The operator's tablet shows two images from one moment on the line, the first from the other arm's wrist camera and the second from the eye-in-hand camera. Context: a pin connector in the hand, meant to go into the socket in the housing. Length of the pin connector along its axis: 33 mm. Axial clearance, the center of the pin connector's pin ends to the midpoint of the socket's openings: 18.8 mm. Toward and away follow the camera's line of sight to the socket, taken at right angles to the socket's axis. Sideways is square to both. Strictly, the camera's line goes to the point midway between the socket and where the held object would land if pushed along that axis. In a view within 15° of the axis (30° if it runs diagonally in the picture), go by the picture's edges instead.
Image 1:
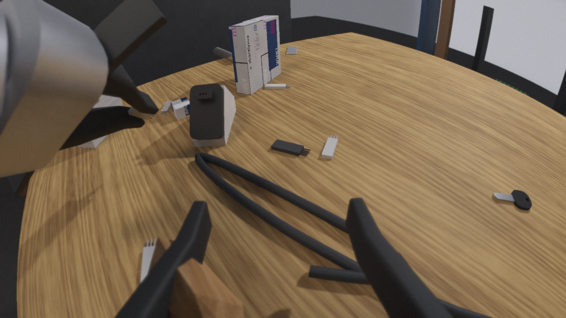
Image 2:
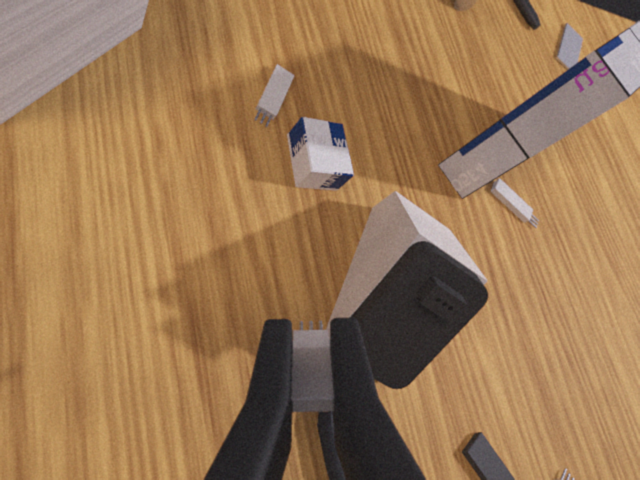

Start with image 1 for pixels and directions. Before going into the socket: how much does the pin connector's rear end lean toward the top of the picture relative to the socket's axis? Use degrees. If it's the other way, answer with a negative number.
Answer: 0.8
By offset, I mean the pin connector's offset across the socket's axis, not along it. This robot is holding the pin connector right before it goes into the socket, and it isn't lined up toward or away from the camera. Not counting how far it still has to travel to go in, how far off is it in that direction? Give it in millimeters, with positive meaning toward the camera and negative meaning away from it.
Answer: -23.5 mm
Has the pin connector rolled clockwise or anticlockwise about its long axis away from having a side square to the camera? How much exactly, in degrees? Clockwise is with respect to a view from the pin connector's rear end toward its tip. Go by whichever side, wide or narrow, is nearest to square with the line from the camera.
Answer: Can't tell exactly from this view: probably between 46.0° clockwise and 10.0° clockwise. I'd look again from closer, or from another side.
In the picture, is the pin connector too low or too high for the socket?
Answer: It's too low in the picture.
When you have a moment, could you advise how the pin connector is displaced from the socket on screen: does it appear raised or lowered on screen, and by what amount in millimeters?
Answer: Lowered, 34.3 mm
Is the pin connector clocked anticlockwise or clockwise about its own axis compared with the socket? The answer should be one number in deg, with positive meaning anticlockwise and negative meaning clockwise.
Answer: 36.0
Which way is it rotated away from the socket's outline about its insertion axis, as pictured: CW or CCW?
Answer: CCW
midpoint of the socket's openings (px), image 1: (202, 94)
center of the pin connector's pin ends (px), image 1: (153, 116)
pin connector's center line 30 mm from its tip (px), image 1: (134, 109)
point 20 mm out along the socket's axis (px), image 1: (195, 88)
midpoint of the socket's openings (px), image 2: (444, 304)
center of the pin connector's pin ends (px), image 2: (310, 322)
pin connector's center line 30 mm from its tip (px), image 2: (312, 396)
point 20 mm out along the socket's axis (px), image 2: (463, 342)
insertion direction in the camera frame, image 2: [-0.03, -0.38, 0.92]
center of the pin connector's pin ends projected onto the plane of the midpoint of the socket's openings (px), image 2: (310, 288)
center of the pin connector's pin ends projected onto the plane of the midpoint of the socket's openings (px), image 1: (163, 119)
